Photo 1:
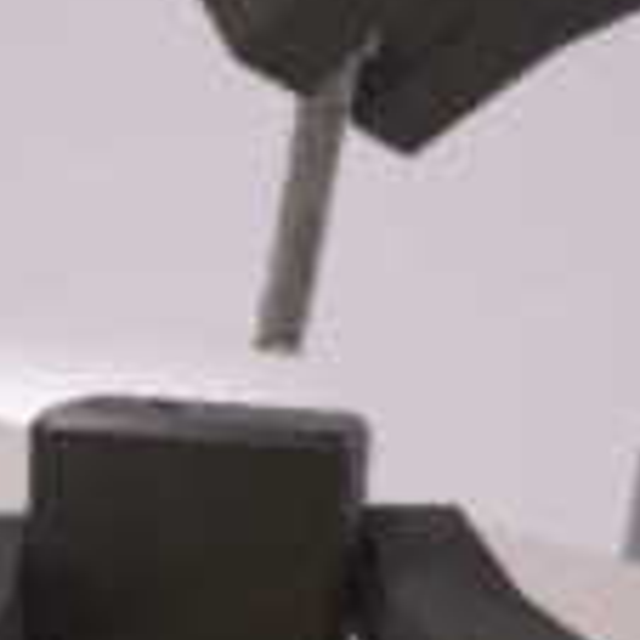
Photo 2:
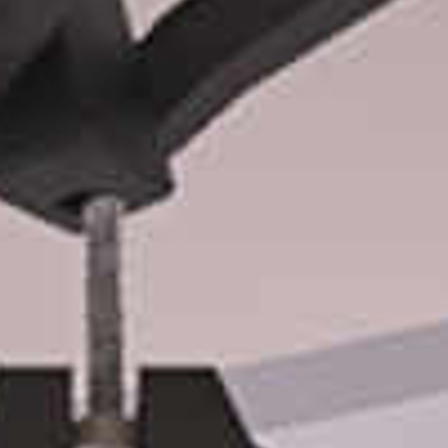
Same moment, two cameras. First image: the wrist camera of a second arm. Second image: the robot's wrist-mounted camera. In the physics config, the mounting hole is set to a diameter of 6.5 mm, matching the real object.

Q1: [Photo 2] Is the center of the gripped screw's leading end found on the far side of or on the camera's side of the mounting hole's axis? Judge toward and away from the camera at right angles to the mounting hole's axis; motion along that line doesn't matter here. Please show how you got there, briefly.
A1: Photo 2: tip at (103, 203), mounting hole at (80, 203)
Photo 1: tip at (277, 352), mounting hole at (182, 406)
Let g be the gap along the axis, d the offset away from photo 2's camera, and s the offset to the right in photo 2
s ≈ 3.1 mm
In photo 2 it looks 0.7 mm out along the axis: 0.92 g + 0.4 d = 0.7
In photo 1 it looks 8.1 mm across the axis (right is positive): -0.79 d - 0.61 s = 8.1
Solving: g = 6.3 mm, d = -12.6 mm
Answer: Camera's side
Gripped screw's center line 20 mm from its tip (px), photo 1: (317, 135)
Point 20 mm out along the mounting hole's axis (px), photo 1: (193, 197)
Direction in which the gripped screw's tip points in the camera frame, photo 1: [-0.19, 0.98, 0.00]
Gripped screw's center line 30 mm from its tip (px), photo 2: (105, 430)
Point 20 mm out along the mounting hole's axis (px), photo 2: (110, 333)
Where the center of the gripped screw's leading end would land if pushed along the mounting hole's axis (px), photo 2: (93, 161)
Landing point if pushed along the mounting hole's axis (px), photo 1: (272, 423)
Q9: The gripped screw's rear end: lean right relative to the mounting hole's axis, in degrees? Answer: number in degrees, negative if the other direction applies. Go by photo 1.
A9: 8
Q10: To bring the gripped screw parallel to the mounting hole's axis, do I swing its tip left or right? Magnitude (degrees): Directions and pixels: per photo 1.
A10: Right, 8°
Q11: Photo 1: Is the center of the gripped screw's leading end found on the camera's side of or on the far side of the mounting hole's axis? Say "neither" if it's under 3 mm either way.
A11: Camera's side
